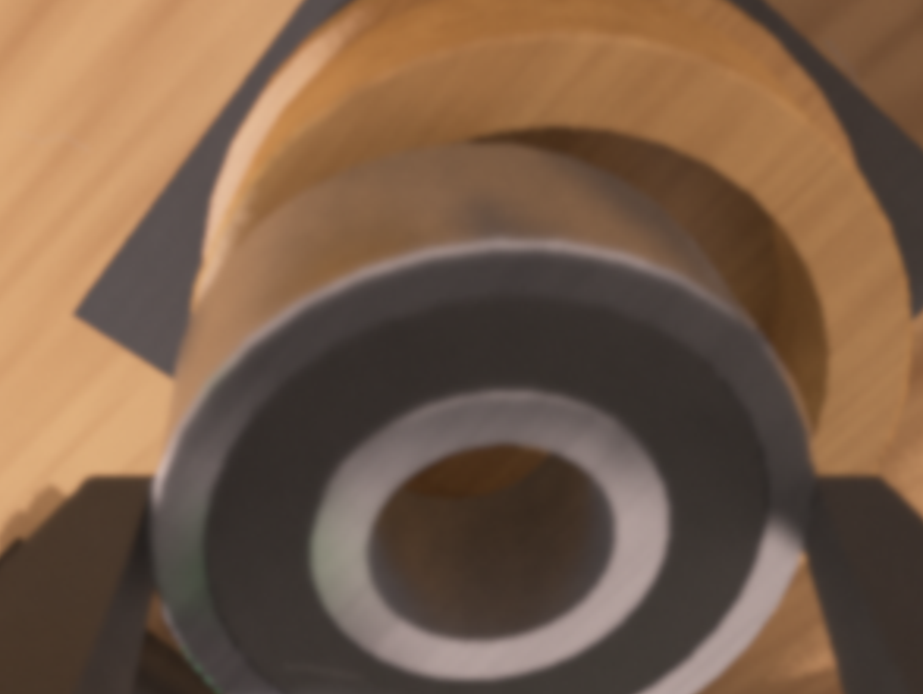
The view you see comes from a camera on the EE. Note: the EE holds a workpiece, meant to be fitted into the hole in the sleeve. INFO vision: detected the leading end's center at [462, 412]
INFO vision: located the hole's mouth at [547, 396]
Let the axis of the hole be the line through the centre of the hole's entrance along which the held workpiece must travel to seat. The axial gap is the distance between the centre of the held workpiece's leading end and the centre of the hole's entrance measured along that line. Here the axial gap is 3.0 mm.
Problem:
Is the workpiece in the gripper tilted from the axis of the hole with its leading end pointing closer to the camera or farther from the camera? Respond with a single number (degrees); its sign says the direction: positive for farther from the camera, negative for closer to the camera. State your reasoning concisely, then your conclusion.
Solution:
If it were straight, the workpiece would be seen about 32° from end-on
It's seen about 34° from end-on
Its rear end leans 34 - 32 = 2° farther from the camera, so its leading end points closer to the camera
Answer: -2

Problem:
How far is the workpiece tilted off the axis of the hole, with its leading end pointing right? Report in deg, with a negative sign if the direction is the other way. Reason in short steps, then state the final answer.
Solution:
Leading end at [462, 412]
10 mm back along its center line: [479, 488]
If it were straight, that would be at [462, 486]
The difference has a component of 17.0 px right
At about 13.88 px/mm, that's 17.0 / 13.88 = 1.2 mm
Its rear end leans asin(1.2 / 10) = 7° that way, so its leading end points left
Answer: -7

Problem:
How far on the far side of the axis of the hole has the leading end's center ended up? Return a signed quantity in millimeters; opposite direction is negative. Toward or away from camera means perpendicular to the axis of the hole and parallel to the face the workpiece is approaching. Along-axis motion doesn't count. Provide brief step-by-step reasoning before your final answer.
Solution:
Leading end at [462, 412], hole at [547, 396]
Gap along the axis ≈ 3.0 mm
Pushed straight in, it lands at [462, 393]
Its miss has a component of 7.8 px closer to the camera
Scale that way ≈ 10.46 px/mm
Offset = 7.8 / 10.46 = 0.7 mm
Answer: -0.7

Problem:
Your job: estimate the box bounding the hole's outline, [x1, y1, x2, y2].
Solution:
[268, 126, 828, 609]
